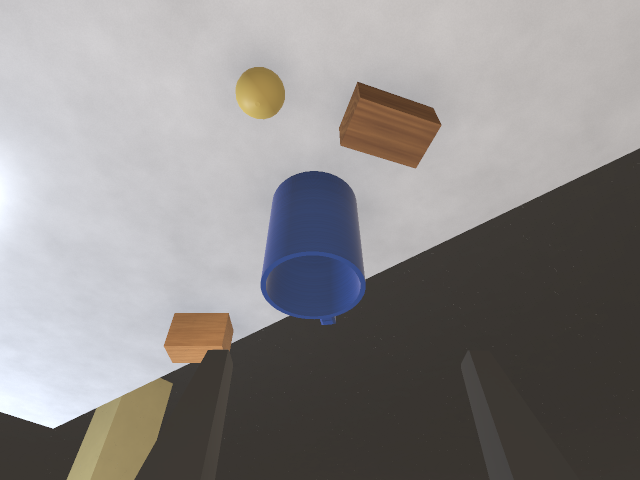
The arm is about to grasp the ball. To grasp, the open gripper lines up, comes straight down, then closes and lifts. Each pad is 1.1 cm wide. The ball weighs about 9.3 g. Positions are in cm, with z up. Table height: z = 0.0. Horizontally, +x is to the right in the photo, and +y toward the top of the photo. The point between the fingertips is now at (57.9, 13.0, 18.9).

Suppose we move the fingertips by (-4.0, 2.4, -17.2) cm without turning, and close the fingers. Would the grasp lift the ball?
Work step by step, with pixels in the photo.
Open fingertips: (206, 83) and (334, 84)
Their height above the table: 1.7 cm
Way in: clear.
The fingers overlap it by 1.4 cm from their tips.
Width at the pads: 3.0 cm
Once gripped, the pads press on it about 15° from head-on.
Weight: about 9.3 g
Center of mass: (260, 93), 0.7 cm horizontally from the middle of where it's gripped
The pads can hold that.
Answer: Yes
